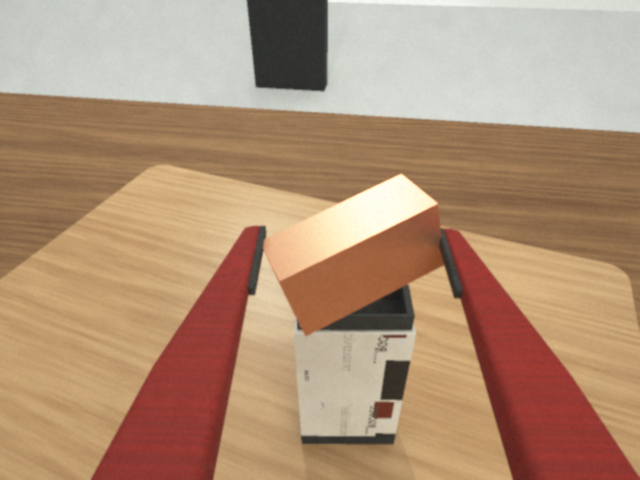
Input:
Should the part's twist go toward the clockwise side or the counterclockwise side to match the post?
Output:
clockwise

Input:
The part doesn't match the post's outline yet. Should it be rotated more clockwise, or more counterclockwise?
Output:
It should be rotated more clockwise.

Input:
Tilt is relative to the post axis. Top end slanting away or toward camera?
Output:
toward

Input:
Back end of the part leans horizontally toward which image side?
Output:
Left

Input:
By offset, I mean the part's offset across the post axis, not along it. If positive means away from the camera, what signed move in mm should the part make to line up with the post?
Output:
+23.0 mm

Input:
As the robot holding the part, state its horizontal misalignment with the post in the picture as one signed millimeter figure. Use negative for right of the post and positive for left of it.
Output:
-2.8 mm

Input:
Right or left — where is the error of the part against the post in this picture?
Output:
Right

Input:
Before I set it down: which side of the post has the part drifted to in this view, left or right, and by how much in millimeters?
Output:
Right, 2.8 millimeters

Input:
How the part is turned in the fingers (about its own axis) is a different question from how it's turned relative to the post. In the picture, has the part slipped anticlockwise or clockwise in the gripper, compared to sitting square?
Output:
anticlockwise

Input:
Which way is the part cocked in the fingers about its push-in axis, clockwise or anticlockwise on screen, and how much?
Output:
anticlockwise, 24°

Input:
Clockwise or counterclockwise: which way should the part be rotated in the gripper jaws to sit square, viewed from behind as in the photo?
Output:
Clockwise
